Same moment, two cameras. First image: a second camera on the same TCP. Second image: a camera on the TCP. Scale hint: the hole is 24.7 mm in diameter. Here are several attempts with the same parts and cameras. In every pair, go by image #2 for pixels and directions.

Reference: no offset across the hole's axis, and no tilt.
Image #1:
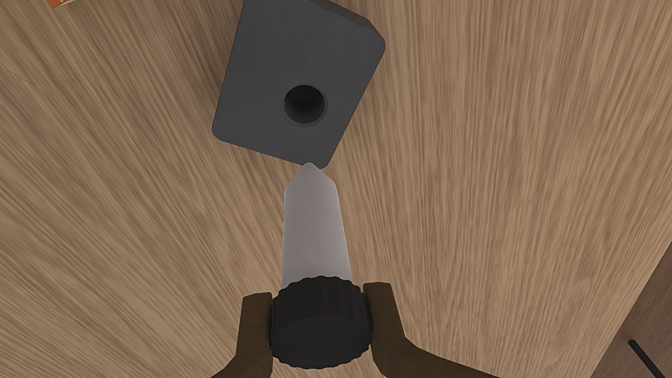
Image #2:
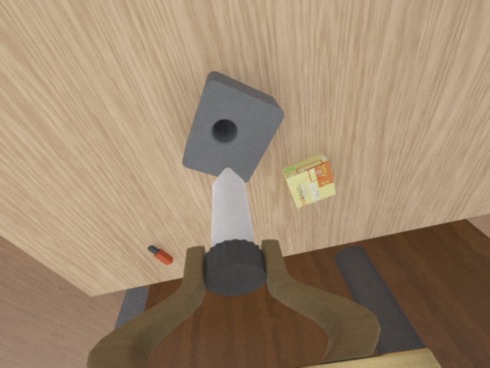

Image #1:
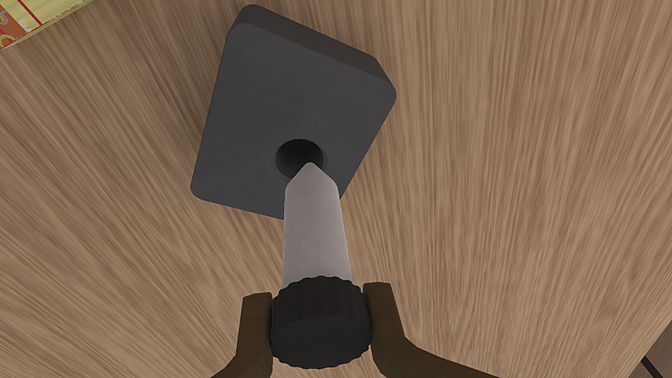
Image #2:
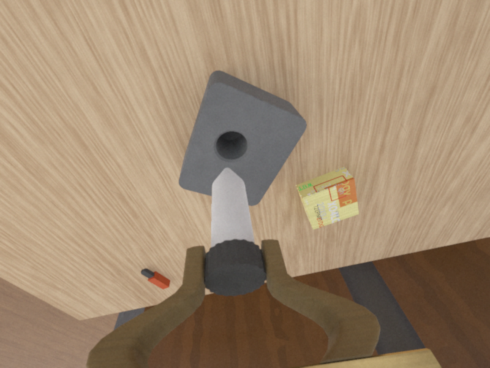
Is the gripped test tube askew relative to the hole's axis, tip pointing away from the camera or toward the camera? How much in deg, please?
0°
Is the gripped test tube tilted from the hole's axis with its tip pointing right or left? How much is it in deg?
0°
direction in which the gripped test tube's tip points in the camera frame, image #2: [-0.11, -0.61, 0.79]
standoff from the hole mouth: 18.6 mm

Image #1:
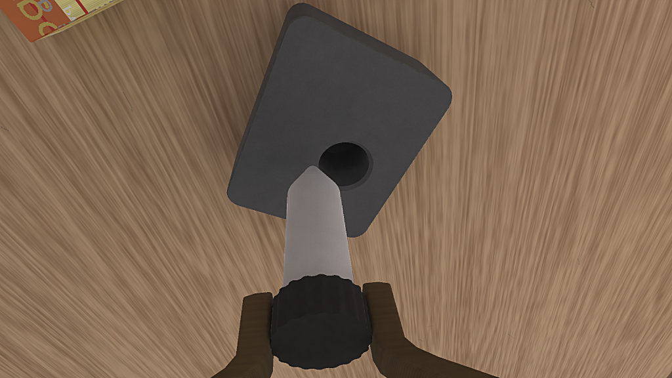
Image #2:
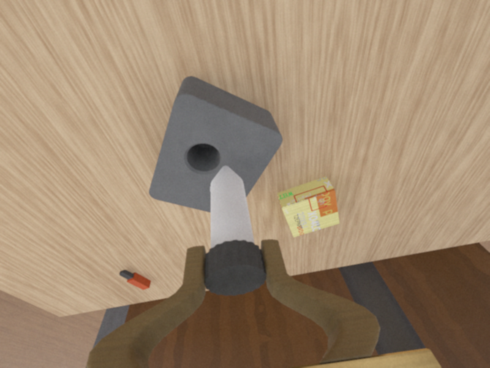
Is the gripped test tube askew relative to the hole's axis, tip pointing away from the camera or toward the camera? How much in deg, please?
away, 1°
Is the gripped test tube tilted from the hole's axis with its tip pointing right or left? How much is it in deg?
left, 1°
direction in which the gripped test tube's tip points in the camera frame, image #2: [-0.12, -0.63, 0.77]
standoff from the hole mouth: 7.7 mm

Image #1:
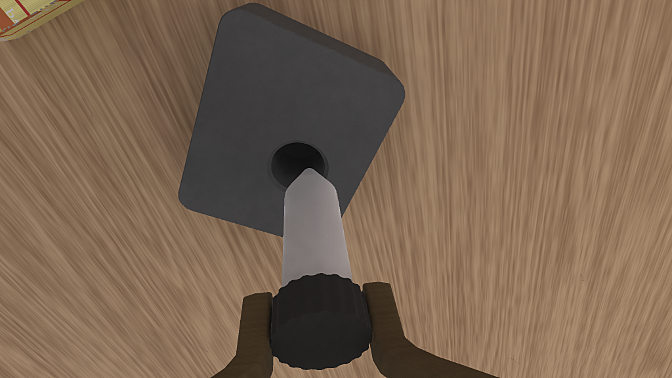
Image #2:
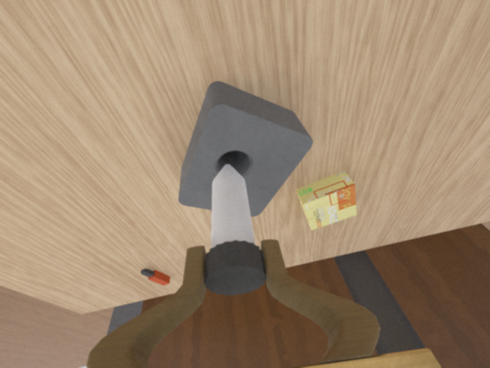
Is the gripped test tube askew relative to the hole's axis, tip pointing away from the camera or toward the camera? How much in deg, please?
away, 4°
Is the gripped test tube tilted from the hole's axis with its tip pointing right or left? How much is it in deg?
right, 2°
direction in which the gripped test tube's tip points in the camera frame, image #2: [-0.10, -0.64, 0.76]
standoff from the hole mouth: 2.2 mm

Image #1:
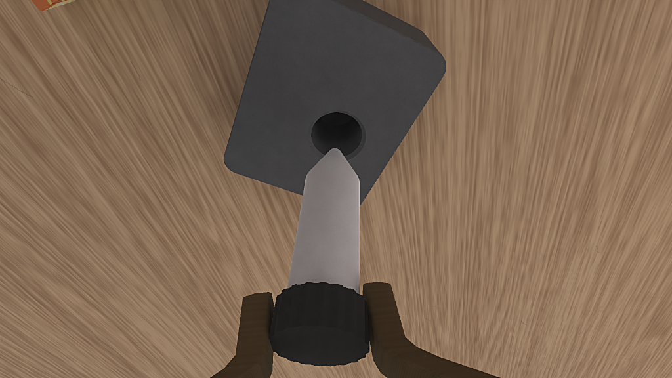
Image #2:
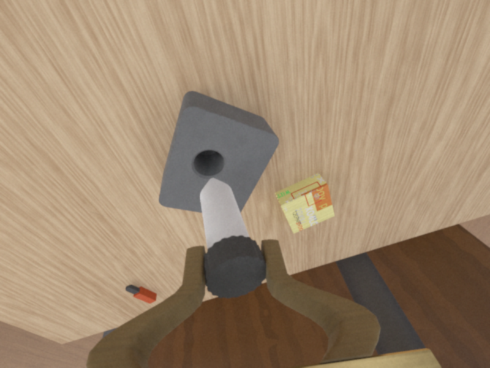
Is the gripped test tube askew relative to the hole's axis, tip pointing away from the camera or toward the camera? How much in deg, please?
away, 6°
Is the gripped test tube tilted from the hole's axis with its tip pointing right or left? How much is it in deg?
left, 3°
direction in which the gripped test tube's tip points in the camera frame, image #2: [-0.25, -0.50, 0.83]
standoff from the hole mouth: 18.4 mm
